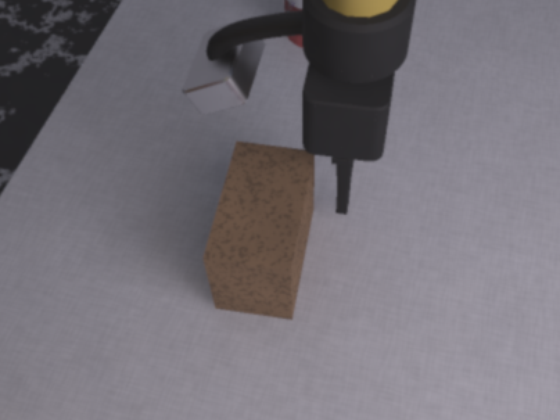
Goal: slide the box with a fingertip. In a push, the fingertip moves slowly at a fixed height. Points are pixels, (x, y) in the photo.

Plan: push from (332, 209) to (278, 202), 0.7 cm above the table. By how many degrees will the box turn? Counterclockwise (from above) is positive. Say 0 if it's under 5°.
26
